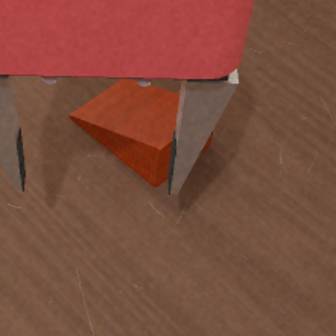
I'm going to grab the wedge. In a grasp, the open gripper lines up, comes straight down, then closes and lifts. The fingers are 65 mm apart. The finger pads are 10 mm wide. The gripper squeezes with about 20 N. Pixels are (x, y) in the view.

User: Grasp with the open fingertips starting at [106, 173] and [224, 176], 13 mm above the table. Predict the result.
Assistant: A finger catches its edge, and pushes it aside.
